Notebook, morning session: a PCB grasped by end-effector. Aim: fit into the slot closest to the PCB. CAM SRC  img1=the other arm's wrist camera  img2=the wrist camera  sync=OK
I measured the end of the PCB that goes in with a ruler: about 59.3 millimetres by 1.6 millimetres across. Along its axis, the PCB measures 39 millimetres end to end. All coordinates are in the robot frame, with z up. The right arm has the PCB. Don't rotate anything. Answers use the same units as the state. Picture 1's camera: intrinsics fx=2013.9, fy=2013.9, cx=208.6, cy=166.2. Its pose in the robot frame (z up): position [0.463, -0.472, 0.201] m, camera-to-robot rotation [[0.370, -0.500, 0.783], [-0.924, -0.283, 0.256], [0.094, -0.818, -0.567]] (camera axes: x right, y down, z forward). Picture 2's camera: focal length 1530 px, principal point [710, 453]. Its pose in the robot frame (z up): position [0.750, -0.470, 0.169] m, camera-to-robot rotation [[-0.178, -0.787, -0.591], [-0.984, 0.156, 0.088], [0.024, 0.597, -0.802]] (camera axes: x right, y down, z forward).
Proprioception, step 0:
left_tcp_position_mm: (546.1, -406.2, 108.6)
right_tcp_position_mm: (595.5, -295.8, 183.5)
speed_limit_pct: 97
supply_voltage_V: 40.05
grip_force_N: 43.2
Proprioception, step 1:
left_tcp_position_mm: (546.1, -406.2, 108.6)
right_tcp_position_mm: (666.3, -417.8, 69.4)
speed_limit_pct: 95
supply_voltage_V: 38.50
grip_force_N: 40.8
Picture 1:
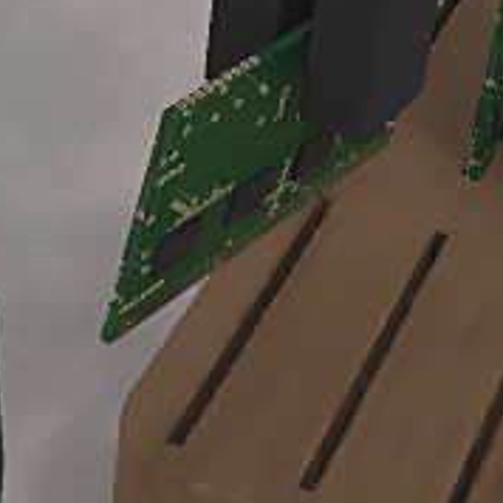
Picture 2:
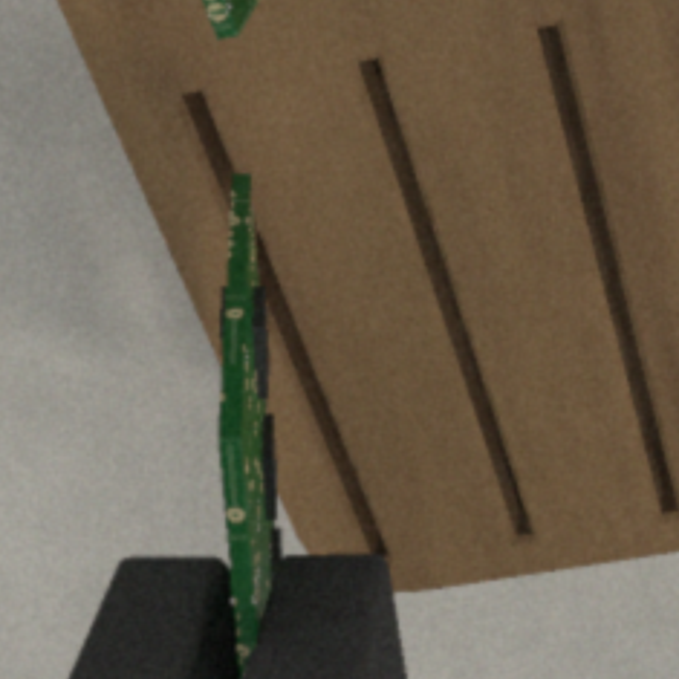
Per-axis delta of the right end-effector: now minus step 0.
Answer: (70.8, -122.0, -114.1)
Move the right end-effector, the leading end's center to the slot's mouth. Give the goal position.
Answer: (667.7, -419.4, 57.1)
